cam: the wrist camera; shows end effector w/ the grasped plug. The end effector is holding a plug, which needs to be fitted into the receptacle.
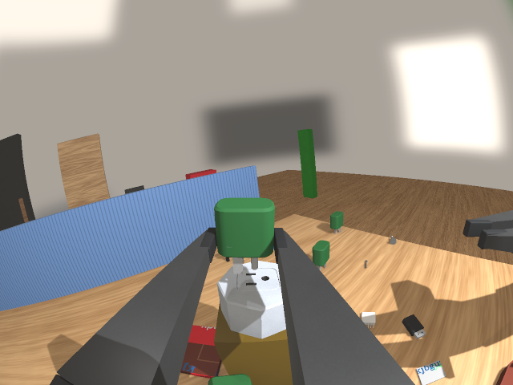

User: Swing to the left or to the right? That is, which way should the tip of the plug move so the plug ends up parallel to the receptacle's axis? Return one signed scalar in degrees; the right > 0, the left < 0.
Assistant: 1
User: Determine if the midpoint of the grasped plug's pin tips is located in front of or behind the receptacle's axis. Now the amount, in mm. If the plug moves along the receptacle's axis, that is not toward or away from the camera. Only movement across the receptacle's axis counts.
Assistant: in front, 6 mm
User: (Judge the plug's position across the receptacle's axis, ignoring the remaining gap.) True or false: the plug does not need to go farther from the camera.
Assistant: False
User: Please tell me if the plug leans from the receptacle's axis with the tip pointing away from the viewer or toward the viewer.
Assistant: away
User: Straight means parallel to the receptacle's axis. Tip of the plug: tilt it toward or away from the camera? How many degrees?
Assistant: Toward, 3°
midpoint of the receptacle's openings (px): [257, 278]
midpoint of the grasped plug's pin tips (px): [246, 268]
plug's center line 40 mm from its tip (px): [244, 216]
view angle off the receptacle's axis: 53°
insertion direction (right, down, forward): [0.03, 0.97, 0.23]
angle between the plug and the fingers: 90°
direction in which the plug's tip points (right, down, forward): [0.00, 0.96, 0.28]
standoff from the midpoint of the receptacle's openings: 14 mm
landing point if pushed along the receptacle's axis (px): [247, 283]
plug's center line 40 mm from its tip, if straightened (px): [243, 215]
